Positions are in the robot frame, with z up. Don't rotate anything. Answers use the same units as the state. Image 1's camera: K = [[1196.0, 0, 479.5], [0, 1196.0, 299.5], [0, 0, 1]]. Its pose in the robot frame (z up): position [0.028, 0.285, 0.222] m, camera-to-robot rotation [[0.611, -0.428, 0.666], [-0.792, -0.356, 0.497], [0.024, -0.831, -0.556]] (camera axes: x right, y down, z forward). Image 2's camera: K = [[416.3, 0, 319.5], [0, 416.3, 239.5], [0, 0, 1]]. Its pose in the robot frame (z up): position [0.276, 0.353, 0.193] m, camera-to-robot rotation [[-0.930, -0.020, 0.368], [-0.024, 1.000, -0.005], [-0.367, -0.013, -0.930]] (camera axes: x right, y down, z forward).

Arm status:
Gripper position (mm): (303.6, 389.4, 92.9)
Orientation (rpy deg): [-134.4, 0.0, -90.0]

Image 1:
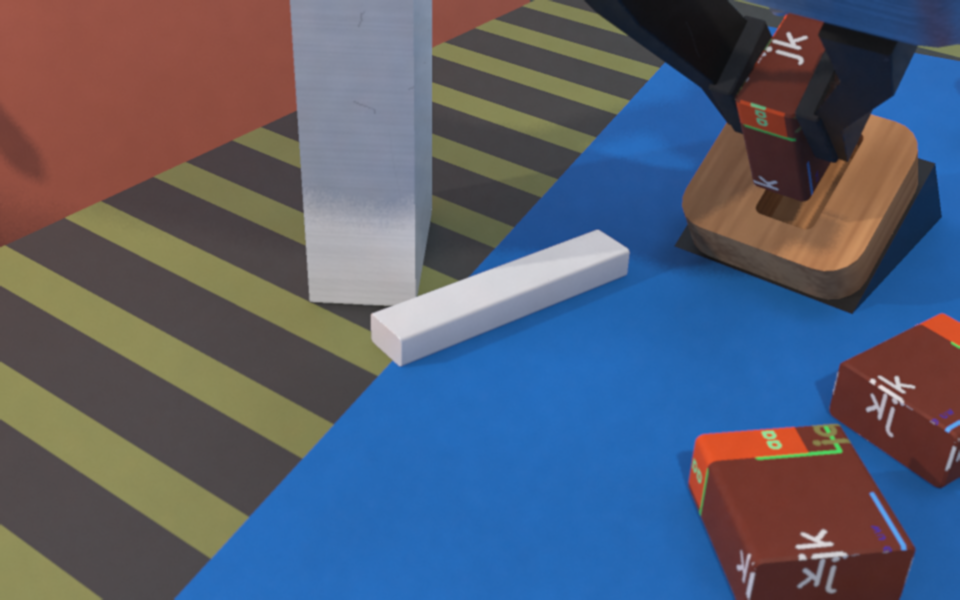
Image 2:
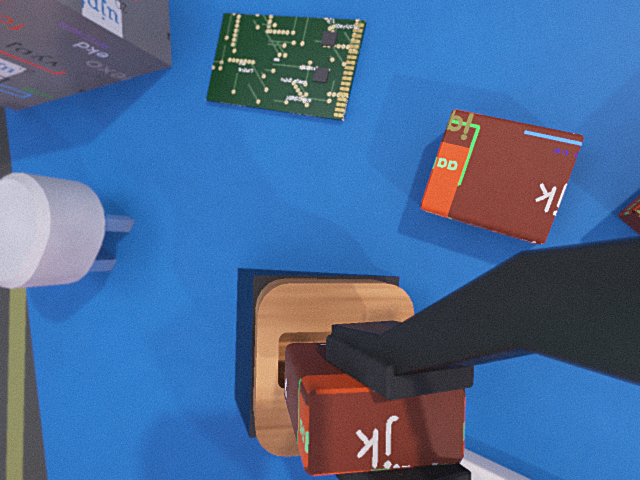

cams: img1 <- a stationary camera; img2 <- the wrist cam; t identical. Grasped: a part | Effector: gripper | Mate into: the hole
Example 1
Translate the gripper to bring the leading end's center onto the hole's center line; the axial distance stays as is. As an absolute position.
(303.6, 389.8, 92.9)

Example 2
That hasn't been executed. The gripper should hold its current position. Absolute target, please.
(303.6, 389.4, 92.9)
